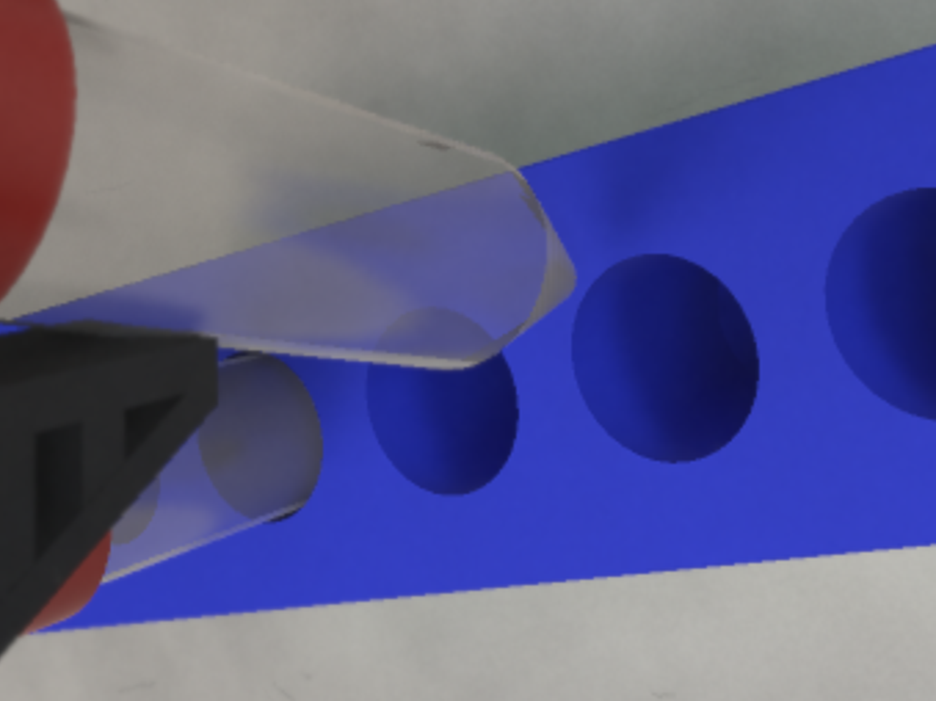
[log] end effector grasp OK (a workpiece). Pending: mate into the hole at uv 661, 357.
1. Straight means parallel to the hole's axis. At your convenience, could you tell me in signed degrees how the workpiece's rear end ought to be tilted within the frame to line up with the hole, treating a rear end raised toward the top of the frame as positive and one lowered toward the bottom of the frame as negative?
-12.5°
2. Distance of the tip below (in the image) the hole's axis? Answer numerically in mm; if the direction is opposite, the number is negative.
-10.5
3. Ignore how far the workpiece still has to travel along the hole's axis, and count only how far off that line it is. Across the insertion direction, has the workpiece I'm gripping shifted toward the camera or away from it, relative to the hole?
It has shifted away from the camera.
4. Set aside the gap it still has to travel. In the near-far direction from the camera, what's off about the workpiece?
It's too far from the camera.
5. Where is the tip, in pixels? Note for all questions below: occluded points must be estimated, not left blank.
(554, 278)
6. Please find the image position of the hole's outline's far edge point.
(576, 380)
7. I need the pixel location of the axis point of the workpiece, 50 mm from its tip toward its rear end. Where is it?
(194, 200)
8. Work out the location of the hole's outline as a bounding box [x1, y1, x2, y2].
[571, 253, 758, 463]
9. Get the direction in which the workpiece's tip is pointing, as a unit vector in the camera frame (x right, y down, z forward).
[0.55, 0.22, 0.80]
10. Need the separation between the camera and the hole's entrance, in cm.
14.5 cm
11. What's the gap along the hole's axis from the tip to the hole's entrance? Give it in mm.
8.2 mm
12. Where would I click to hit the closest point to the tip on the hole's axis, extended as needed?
(622, 371)
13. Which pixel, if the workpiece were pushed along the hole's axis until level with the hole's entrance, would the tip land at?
(595, 269)
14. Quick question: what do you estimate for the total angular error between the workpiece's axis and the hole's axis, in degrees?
13.0 deg
